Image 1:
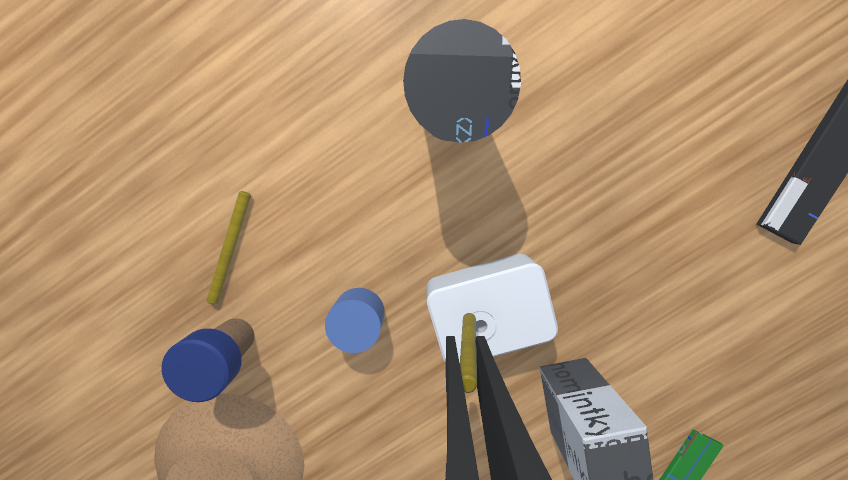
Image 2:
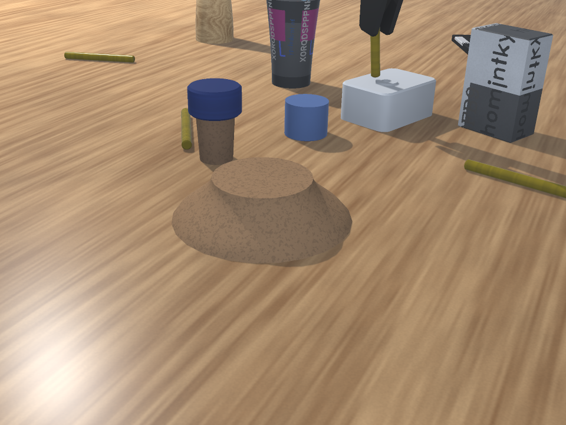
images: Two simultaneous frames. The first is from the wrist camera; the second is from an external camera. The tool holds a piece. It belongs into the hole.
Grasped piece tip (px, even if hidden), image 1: [469, 318]
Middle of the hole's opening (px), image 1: [480, 326]
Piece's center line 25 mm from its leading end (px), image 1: [468, 345]
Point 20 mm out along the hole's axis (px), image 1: [488, 347]
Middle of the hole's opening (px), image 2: [386, 80]
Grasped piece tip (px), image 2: [375, 76]
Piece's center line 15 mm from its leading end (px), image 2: [375, 49]
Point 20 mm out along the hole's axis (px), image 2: [390, 43]
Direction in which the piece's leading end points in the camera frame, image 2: [0.08, 0.86, 0.50]
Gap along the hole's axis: 2.0 mm
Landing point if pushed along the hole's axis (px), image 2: [375, 79]
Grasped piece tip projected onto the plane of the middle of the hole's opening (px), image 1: [468, 316]
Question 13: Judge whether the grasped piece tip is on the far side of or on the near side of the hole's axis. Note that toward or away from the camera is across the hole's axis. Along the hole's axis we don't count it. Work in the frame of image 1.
Near side
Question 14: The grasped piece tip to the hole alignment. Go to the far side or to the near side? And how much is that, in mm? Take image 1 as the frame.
5.3 mm to the far side
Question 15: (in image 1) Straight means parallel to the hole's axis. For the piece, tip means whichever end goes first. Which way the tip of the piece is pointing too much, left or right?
It points too much to the right.
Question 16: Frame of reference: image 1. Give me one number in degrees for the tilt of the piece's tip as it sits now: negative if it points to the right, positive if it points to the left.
-6.4°
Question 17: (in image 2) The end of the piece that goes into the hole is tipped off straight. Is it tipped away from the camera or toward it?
away
